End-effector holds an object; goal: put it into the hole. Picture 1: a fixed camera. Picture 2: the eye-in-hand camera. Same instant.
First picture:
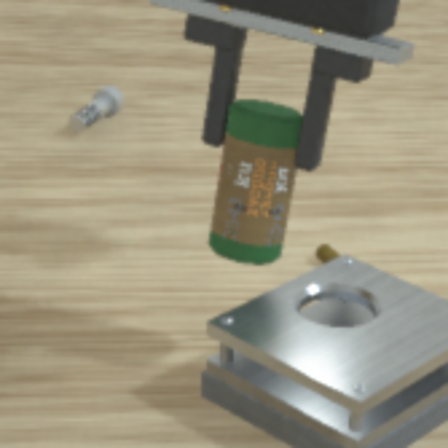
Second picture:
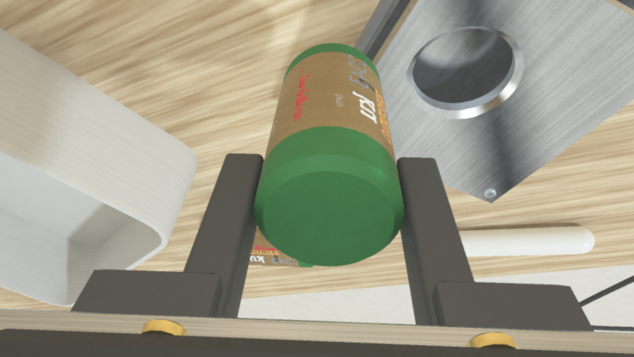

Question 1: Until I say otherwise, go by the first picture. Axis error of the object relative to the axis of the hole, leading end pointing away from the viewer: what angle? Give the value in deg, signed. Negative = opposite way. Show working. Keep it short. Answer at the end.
If it were straight, the object would be seen about 63° from end-on
It's seen about 73° from end-on
Its rear end leans 73 - 63 = 10° away from the viewer, so its leading end points toward the viewer
Final answer: -10

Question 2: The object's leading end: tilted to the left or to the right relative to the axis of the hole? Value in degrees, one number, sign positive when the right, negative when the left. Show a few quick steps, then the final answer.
Leading end at (243, 254)
50 mm back along its center line: (266, 125)
If it were straight, that would be at (246, 130)
The difference has a component of 18.8 px to the right
At about 2.73 px/mm, that's 18.8 / 2.73 = 6.9 mm
Its rear end leans asin(6.9 / 50) = 8° that way, so its leading end points to the left
Final answer: -8

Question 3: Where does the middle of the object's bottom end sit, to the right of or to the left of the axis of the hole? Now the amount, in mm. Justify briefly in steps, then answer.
Leading end at (243, 254), hole at (337, 304)
Gap along the axis ≈ 12.3 mm
Pushed straight in, it lands at (243, 282)
Its miss has a component of 95.1 px to the left
Scale that way ≈ 2.58 px/mm
Offset = 95.1 / 2.58 = 36.9 mm
Final answer: Left, 36.9 mm

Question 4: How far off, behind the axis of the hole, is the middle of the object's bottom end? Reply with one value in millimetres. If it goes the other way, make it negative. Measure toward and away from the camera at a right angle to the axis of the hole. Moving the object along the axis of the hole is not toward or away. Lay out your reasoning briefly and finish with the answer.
The first picture: leading end at (243, 254), hole at (337, 304)
The second picture: leading end at (331, 88), hole at (462, 77)
Let g be the gap along the axis, d the offset away from the first picture's camera, and s the offset to the right in the first picture
s ≈ -36.9 mm
In the first picture it looks 16.9 mm out along the axis: 0.87 g + 0.49 d + 0.02 s = 16.9
In the second picture it looks -5.7 mm out along the axis: 0.61 g - 0.79 d + 0.06 s = -5.7
Solving: g = 12.4 mm, d = 14.0 mm
Final answer: 14.0
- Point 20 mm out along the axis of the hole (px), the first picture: (340, 258)
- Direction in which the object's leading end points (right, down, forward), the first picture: [-0.20, 0.89, 0.42]
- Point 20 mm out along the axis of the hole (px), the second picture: (470, 121)
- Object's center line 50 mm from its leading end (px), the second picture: (328, 200)
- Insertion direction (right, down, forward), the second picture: [0.12, -0.77, 0.63]
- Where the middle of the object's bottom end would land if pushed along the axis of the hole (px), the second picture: (335, 63)
